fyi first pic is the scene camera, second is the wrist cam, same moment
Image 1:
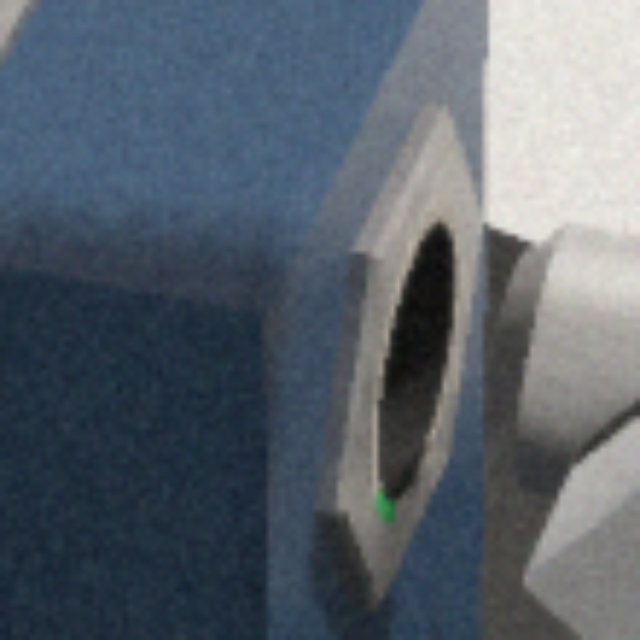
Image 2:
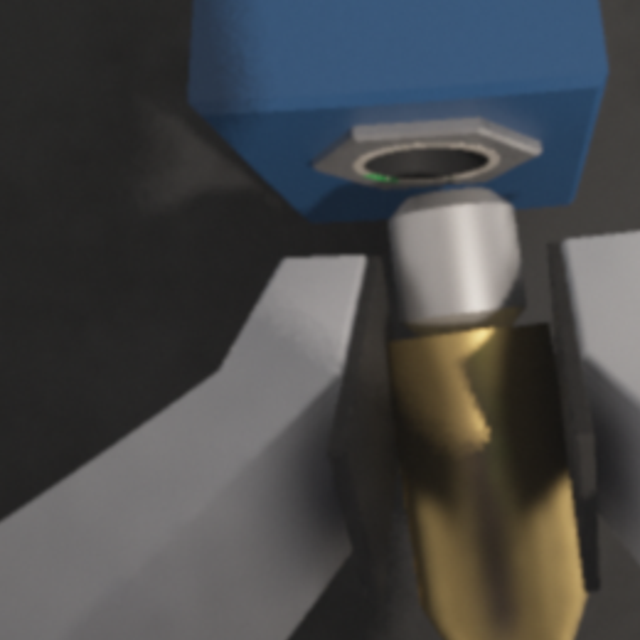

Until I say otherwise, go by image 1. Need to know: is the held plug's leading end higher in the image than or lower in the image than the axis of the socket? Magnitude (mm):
1.3 mm higher
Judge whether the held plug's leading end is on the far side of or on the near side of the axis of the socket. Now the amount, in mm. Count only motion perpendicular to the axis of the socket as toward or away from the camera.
1.5 mm to the far side
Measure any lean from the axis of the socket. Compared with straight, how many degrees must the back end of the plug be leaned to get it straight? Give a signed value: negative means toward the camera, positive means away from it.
-5°
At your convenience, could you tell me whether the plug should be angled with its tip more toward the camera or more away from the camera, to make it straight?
Away
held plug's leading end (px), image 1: (505, 348)
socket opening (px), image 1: (416, 362)
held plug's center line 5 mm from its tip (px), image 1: (610, 369)
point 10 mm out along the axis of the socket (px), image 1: (623, 399)
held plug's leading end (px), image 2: (448, 197)
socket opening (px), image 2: (426, 164)
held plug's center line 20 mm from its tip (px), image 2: (474, 392)
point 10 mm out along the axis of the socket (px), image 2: (432, 259)
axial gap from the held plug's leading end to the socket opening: 3.7 mm
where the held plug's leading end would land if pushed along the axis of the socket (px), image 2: (445, 162)
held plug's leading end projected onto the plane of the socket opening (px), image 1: (428, 334)
